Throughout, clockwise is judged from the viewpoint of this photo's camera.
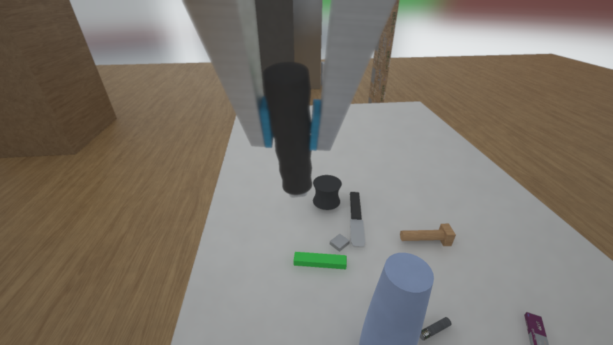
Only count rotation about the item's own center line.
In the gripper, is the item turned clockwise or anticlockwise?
Anticlockwise
